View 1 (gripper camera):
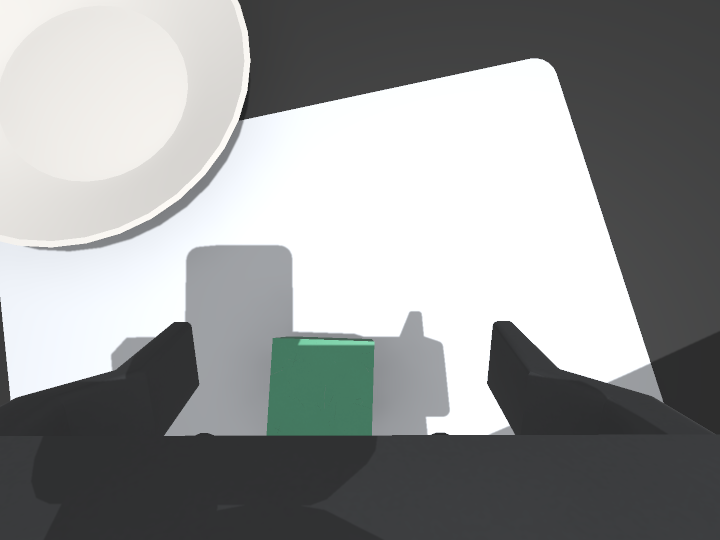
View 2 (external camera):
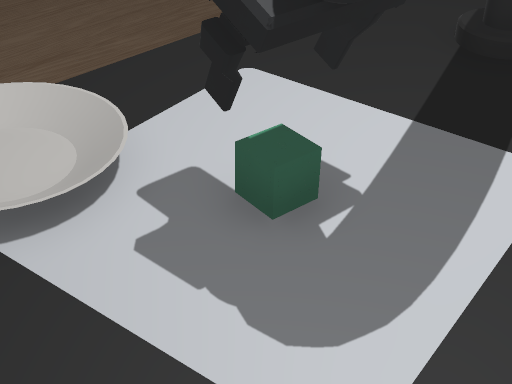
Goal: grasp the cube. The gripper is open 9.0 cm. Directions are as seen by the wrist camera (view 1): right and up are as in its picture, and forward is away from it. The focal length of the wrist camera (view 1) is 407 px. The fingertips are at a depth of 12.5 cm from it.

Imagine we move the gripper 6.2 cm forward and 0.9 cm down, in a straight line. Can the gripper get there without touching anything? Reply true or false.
true

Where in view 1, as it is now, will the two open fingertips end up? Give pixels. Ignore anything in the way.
(250, 346) and (447, 346)

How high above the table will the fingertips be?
1.9 cm

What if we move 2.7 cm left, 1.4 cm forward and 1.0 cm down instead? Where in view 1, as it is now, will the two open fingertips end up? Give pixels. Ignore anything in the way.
(131, 374) and (395, 374)

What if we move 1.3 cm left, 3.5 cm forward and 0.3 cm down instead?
(199, 345) and (428, 344)

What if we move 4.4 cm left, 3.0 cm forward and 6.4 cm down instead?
(110, 506) and (347, 505)

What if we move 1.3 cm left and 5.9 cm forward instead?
(220, 328) and (420, 327)
